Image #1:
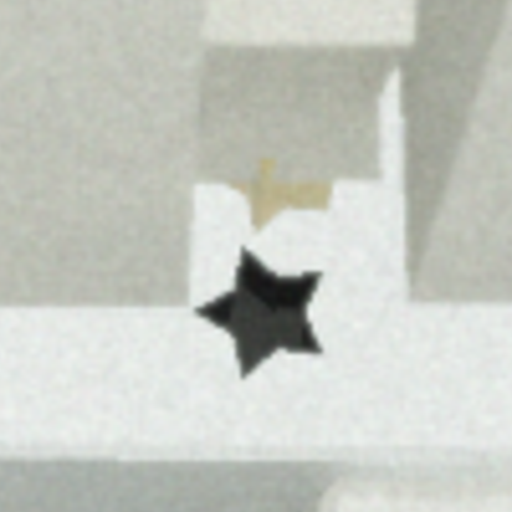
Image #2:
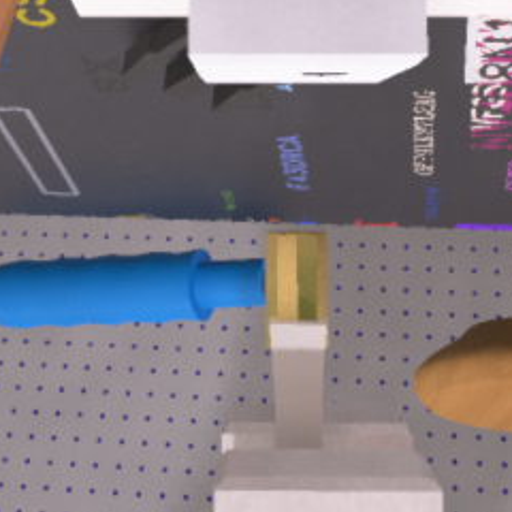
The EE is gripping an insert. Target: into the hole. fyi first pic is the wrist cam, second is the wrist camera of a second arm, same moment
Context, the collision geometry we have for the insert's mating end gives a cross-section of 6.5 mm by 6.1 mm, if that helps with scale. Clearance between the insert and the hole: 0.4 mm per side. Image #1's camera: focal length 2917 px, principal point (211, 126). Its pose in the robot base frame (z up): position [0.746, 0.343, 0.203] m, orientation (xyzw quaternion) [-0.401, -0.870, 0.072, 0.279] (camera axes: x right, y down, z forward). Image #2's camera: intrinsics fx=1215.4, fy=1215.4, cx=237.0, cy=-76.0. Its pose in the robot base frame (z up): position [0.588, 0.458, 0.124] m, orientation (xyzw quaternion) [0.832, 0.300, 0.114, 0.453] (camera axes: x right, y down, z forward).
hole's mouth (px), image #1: (265, 312)
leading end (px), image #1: (273, 177)
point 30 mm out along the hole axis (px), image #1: (288, 156)
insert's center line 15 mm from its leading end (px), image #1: (286, 84)
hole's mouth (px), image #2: (323, 74)
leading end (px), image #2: (296, 232)
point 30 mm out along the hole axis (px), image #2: (327, 369)
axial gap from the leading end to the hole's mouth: 16 mm
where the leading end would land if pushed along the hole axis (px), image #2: (294, 74)
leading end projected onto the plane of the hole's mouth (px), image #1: (262, 260)
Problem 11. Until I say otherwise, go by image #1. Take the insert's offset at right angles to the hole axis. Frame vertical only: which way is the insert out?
Toward the top
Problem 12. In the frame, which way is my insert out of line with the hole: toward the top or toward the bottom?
top
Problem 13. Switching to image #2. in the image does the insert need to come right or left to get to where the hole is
right
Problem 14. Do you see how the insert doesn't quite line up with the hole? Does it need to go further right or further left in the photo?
It needs to go further right.
